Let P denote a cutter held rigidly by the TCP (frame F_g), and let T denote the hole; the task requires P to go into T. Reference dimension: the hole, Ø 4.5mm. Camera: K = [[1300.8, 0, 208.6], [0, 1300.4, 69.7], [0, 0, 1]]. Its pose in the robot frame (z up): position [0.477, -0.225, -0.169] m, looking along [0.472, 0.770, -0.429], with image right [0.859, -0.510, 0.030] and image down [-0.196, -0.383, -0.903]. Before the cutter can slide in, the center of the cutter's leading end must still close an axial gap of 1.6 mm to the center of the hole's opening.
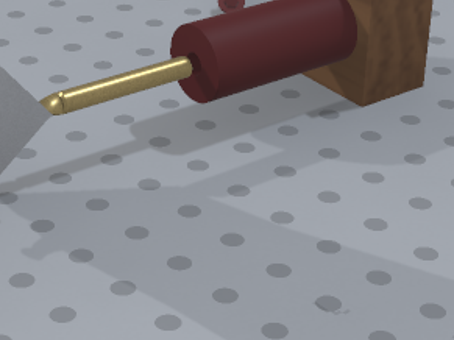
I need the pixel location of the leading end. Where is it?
(187,65)
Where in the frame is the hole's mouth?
(194,63)
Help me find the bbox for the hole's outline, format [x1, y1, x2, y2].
[186, 52, 201, 75]
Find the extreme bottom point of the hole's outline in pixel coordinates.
(197,75)
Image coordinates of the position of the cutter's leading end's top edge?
(184,57)
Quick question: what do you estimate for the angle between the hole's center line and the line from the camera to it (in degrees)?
57
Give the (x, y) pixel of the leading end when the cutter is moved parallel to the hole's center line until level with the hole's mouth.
(194,63)
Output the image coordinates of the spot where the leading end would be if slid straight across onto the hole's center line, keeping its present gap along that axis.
(186,65)
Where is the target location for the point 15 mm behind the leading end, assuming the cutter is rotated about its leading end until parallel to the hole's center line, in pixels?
(119,85)
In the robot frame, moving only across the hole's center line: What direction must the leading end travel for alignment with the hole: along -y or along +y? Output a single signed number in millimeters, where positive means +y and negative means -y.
0.1
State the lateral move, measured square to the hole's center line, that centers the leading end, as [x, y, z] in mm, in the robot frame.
[0.0, 0.1, 0.0]
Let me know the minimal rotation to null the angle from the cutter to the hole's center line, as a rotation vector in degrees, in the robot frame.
[0, 0, 0]
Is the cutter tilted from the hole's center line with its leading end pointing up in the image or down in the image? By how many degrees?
0 deg
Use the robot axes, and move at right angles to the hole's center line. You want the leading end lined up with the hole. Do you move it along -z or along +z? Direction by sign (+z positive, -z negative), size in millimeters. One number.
0.0
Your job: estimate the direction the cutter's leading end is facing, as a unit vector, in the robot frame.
[0.99, 0.11, 0.00]
